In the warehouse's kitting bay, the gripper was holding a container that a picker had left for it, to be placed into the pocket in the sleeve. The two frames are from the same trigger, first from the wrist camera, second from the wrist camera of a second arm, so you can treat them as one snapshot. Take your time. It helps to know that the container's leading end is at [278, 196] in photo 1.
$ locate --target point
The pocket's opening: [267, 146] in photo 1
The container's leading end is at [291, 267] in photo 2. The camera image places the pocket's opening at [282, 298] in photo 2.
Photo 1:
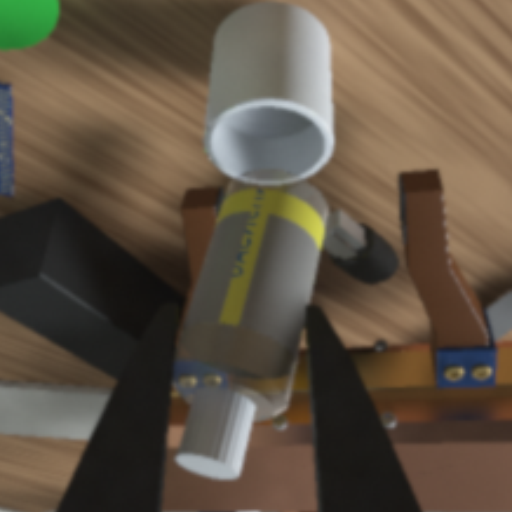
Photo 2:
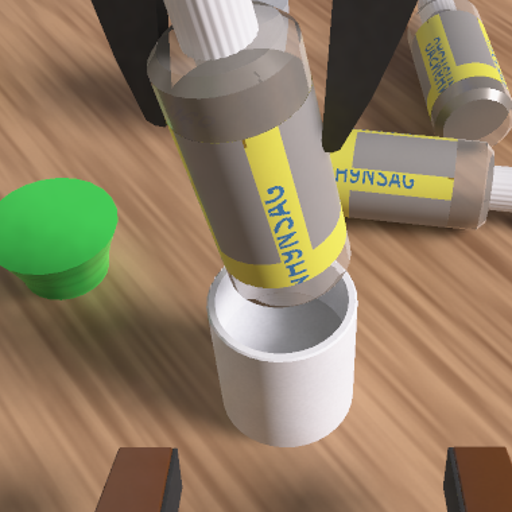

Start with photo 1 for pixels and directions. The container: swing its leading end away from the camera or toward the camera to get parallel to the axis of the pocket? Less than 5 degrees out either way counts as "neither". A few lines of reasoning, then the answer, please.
If it were straight, the container would be seen about 53° from end-on
It's seen about 53° from end-on
Its rear end leans 53 - 53 = 0°
Final answer: neither
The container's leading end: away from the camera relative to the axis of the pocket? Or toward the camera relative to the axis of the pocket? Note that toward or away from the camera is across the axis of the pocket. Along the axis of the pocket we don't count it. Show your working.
Photo 1: leading end at [278, 196], pocket at [267, 146]
Photo 2: leading end at [291, 267], pocket at [282, 298]
Let g be the gap along the axis, d the offset away from photo 1's camera, and s the offset to the right in photo 1
s ≈ 2.7 mm
In photo 1 it looks 10.9 mm out along the axis: 0.76 g + 0.65 d - 0.01 s = 10.9
In photo 2 it looks 5.6 mm out along the axis: 0.63 g - 0.76 d - 0.18 s = 5.6
Solving: g = 12.4 mm, d = 2.3 mm
Final answer: Away
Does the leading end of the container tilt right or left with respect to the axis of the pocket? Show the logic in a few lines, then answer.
Leading end at [278, 196]
50 mm back along its center line: [220, 415]
If it were straight, that would be at [273, 423]
The difference has a component of 52.8 px left
At about 5.65 px/mm, that's 52.8 / 5.65 = 9.3 mm
Its rear end leans asin(9.3 / 50) = 11° that way, so its leading end points right
Final answer: Right
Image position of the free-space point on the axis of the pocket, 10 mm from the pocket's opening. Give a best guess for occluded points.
[266, 180]
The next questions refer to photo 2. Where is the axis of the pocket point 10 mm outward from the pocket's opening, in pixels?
[279, 264]
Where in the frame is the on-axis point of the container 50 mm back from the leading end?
[213, 18]
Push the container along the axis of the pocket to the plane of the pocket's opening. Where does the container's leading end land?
[293, 309]
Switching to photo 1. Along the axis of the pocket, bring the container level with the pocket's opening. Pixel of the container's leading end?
[279, 153]
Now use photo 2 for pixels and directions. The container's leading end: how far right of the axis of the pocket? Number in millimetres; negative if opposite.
+2.2
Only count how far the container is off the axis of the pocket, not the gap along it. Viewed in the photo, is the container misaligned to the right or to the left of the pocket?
Right
